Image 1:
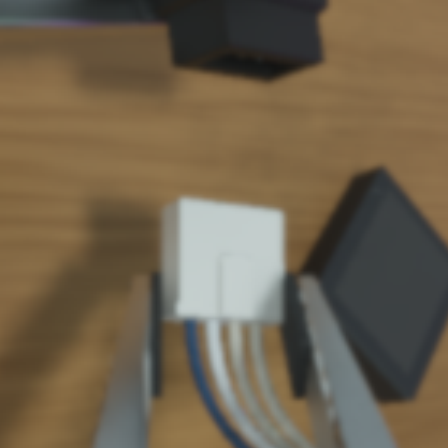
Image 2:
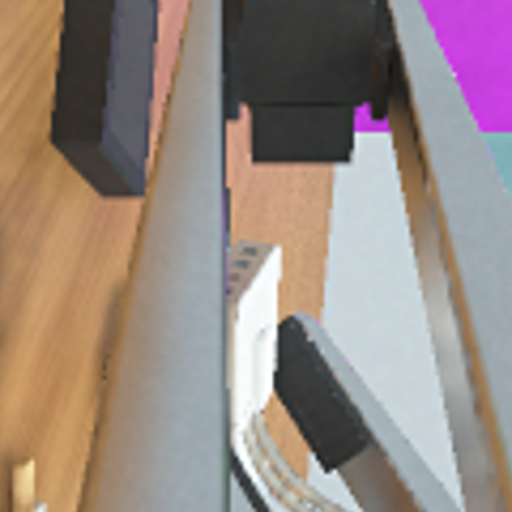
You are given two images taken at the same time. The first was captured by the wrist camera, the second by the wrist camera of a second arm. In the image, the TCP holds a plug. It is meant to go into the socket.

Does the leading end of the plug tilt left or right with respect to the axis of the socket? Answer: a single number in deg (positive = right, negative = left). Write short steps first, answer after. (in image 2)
Leading end at [236, 270]
10 mm back along its center line: [236, 334]
If it were straight, that would be at [236, 326]
The difference has a component of 0.3 px right
At about 6.98 px/mm, that's 0.3 / 6.98 = 0.0 mm
Its rear end leans asin(0.0 / 10) = 0° that way
So: 0

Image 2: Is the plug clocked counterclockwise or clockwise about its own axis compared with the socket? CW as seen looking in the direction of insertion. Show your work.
Across its leading end, its midline runs from [214, 266] to [259, 274]
Matched to the socket, that would run from [213, 270] to [260, 270]
So it's rolled about 19° counterclockwise
So: counterclockwise

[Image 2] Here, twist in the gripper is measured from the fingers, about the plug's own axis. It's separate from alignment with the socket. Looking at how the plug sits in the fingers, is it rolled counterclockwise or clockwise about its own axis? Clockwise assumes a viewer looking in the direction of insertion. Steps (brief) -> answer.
Across its leading end, its midline runs from [214, 266] to [259, 274]
Square in the fingers, that would run from [219, 262] to [254, 278]
So it's rolled about 25° clockwise
So: clockwise

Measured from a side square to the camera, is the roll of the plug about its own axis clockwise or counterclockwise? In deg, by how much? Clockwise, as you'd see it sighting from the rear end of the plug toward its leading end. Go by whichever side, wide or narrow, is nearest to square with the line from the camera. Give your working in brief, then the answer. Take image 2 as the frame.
Across its leading end, its midline runs from [214, 266] to [259, 274]
Square to the camera, that would run from [213, 270] to [260, 270]
So it's rolled about 18° counterclockwise
So: counterclockwise, 18 degrees

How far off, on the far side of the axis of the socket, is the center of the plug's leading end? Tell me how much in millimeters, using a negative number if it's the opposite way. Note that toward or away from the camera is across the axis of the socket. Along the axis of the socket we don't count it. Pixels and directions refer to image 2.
-3.7

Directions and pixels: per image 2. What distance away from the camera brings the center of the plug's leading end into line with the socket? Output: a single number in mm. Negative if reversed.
3.7

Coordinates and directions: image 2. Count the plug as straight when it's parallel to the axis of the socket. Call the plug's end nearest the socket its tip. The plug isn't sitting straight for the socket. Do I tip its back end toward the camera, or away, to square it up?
Away
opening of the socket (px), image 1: [251, 66]
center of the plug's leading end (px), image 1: [222, 208]
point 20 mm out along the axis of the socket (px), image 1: [266, 180]
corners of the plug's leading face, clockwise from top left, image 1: [162, 206], [180, 197], [281, 210], [261, 219]
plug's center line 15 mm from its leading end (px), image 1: [223, 293]
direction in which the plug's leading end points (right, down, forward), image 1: [0.01, -0.99, 0.16]
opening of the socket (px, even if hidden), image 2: [295, 114]
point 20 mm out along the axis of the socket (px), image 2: [291, 236]
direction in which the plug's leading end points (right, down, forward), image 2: [0.00, -0.97, -0.25]
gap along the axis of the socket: 23.4 mm
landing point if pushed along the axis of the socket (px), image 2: [238, 127]
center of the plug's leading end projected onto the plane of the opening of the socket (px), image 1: [204, 77]
